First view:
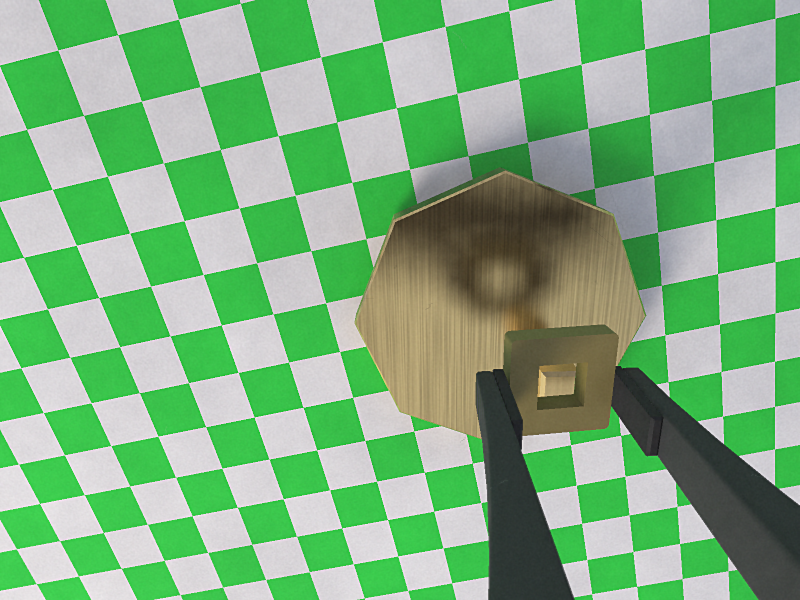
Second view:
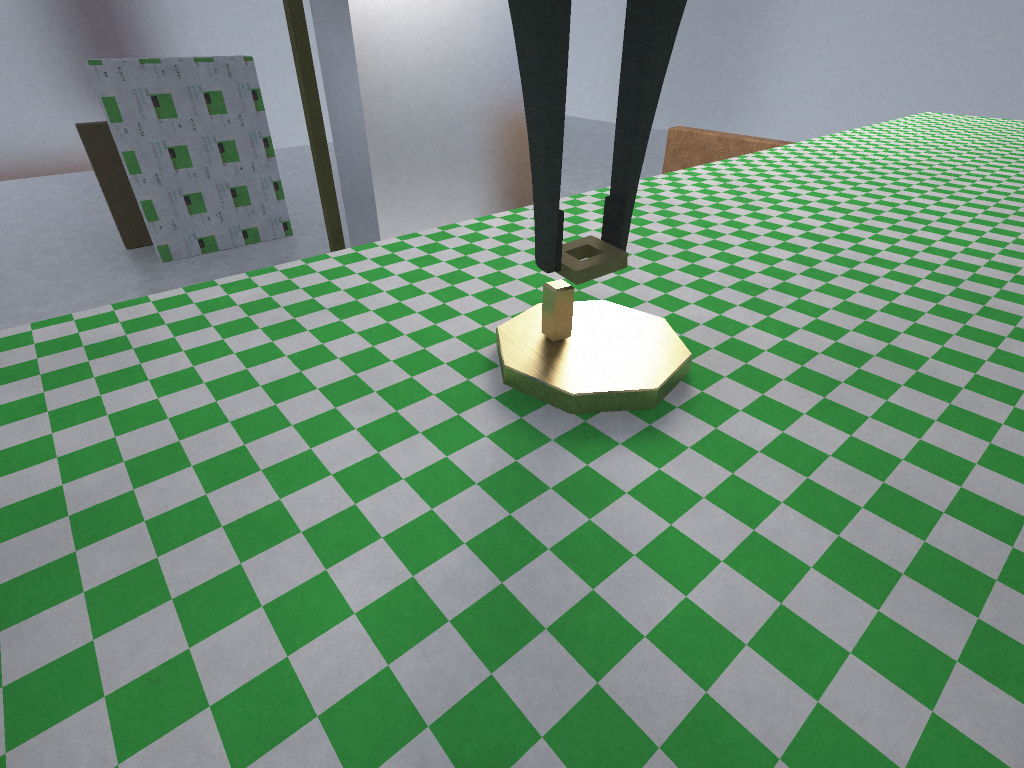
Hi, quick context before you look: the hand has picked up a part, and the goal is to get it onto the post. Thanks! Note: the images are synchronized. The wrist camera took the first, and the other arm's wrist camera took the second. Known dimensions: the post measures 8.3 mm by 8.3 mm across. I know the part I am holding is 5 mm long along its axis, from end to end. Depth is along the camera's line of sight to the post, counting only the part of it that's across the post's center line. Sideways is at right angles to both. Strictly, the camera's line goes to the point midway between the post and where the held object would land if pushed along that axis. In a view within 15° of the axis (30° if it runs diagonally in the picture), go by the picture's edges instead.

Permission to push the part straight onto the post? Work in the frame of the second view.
Not yet. Tilt the part's back end 5.1° right and 3.6° away from the camera, pivoting on its leading end. Shift the part 8.5 mm left and 4.3 mm away from the camera. Then push it straight on.

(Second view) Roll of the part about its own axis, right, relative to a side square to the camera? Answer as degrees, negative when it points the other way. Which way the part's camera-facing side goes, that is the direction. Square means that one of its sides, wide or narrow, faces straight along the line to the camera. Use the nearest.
35.0
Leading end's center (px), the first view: [552, 374]
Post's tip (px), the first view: [559, 389]
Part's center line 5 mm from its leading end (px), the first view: [562, 386]
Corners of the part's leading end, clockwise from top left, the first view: [504, 330], [607, 323], [597, 415], [500, 424]
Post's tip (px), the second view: [558, 284]
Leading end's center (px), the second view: [584, 265]
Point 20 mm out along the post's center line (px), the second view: [561, 229]
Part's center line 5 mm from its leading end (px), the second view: [584, 252]
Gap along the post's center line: 9.0 mm
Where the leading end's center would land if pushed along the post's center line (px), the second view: [582, 290]
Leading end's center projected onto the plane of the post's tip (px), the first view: [542, 356]
